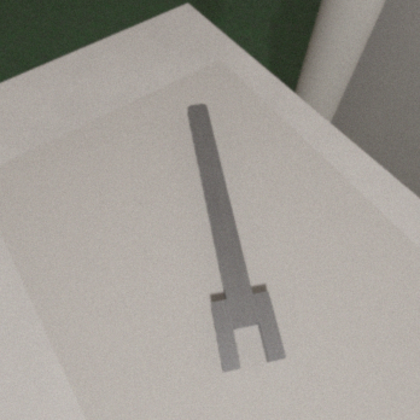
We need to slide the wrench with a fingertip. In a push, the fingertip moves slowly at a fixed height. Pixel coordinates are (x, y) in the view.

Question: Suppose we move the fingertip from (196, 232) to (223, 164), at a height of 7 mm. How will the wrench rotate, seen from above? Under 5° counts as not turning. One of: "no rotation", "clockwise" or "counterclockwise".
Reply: clockwise

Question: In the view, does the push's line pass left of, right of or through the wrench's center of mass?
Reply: Left of it

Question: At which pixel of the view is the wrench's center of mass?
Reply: (222, 223)
